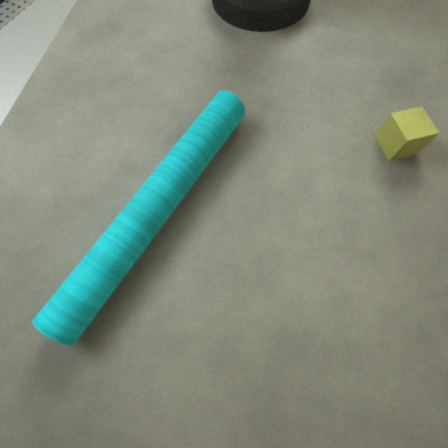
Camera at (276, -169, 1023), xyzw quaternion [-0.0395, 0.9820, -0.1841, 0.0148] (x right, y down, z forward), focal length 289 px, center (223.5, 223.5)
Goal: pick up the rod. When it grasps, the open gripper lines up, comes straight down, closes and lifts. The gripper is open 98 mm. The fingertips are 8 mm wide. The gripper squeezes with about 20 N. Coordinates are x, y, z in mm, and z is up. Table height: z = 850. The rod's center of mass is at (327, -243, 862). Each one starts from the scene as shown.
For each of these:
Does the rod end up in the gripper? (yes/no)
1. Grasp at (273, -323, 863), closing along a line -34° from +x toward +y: no
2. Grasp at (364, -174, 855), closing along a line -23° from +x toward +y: yes
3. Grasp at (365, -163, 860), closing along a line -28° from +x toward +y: yes
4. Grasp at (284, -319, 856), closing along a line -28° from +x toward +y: yes
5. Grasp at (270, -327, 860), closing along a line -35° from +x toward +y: no
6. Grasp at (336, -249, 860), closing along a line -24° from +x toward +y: yes
